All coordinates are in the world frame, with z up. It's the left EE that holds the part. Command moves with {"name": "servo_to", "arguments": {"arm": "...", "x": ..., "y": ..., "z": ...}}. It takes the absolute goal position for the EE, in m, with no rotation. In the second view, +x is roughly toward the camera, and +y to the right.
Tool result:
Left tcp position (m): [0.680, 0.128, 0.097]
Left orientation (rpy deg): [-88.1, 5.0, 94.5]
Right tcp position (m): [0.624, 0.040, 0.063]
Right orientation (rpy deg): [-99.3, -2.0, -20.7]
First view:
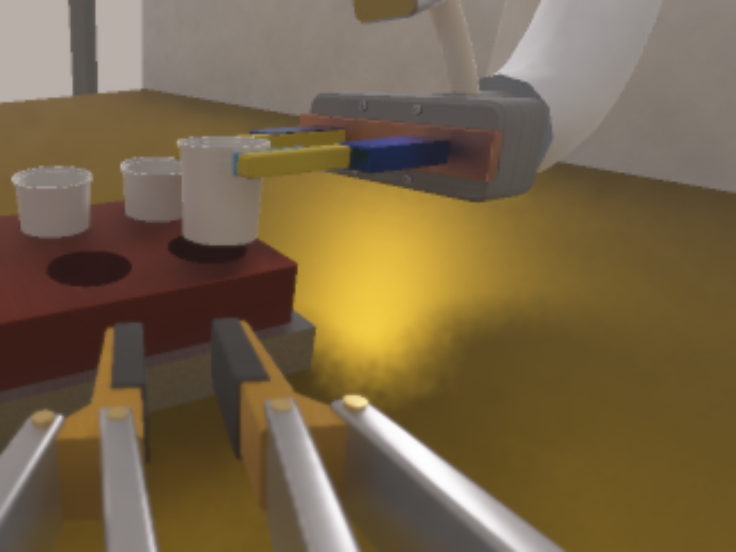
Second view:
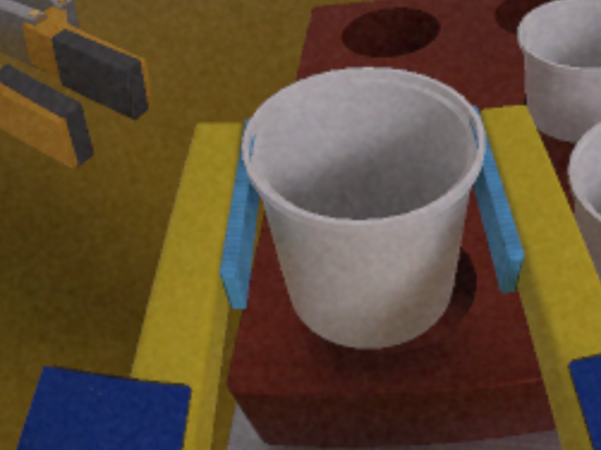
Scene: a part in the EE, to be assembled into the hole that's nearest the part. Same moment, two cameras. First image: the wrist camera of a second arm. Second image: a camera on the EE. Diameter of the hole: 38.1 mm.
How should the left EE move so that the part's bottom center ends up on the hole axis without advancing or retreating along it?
{"name": "servo_to", "arguments": {"arm": "left", "x": 0.676, "y": 0.132, "z": 0.097}}
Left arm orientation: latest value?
[-88.1, 5.0, 94.5]
